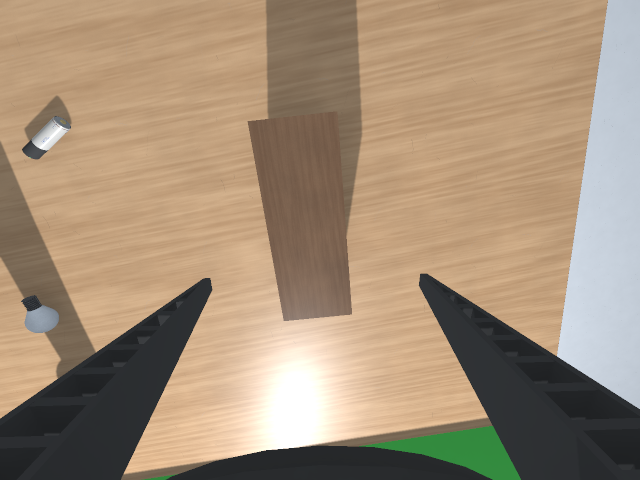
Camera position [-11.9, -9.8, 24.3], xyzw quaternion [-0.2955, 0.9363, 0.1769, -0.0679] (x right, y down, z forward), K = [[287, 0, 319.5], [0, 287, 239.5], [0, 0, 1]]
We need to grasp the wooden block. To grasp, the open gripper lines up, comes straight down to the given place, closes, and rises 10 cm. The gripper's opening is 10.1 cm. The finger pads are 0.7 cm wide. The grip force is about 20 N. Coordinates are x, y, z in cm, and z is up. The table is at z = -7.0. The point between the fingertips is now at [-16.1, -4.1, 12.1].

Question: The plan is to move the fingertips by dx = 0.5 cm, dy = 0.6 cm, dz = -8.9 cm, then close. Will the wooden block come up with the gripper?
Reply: No.

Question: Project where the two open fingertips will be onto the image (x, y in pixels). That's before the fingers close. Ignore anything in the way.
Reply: [240, 227] and [370, 225]

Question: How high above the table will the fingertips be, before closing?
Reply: 10.3 cm

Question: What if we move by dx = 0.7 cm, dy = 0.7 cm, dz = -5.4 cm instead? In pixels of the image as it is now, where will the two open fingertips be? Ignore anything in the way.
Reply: [224, 244] and [376, 241]

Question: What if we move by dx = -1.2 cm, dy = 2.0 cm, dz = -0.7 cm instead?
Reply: [219, 315] and [407, 310]

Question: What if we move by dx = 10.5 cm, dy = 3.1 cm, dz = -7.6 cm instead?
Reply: [86, 182] and [236, 179]

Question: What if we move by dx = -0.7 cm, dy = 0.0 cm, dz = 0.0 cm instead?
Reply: [224, 290] and [429, 286]
